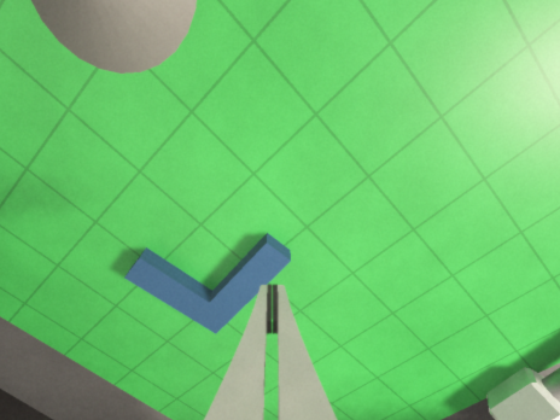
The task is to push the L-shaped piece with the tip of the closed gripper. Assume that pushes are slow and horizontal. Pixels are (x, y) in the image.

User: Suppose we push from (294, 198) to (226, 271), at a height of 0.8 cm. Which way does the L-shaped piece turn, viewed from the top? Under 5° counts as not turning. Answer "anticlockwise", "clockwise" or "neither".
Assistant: neither
